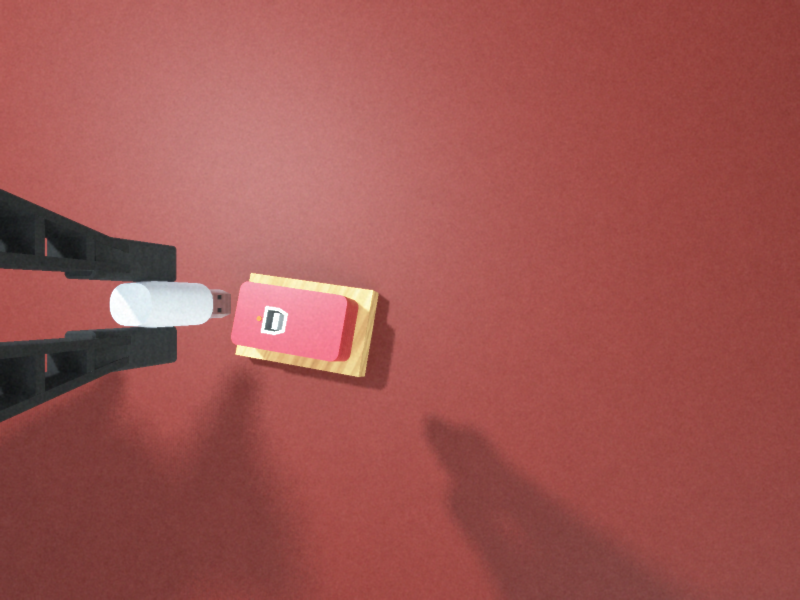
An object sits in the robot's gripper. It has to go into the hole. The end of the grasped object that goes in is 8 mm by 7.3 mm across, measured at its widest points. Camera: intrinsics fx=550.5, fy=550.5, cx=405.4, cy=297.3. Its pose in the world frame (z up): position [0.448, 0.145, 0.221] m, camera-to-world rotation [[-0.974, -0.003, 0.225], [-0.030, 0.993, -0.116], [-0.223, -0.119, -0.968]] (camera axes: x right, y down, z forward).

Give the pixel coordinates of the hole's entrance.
(274, 321)
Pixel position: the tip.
(220, 303)
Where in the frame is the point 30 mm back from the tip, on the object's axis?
(143, 304)
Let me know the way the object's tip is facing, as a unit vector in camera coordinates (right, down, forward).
[0.27, 0.01, 0.96]
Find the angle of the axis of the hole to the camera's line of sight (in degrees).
27 degrees
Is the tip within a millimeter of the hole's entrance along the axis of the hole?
No
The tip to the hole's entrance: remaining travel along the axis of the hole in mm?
56.7 mm
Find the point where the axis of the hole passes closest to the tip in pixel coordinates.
(186, 305)
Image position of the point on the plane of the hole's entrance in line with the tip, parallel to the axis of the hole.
(300, 319)
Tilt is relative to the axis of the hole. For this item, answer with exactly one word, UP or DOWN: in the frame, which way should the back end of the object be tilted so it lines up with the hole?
UP
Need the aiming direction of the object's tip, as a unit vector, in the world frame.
[-0.05, -0.11, -0.99]
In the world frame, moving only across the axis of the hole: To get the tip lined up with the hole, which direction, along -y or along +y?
+y
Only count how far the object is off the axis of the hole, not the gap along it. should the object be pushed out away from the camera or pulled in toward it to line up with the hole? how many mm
pushed out away from the camera, 10.7 mm
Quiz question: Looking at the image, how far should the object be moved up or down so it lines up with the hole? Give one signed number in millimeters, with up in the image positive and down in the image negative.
-2.3 mm
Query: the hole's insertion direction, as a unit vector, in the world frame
[0.00, 0.00, -1.00]
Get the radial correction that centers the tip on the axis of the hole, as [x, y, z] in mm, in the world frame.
[10.9, 0.6, 0.0]
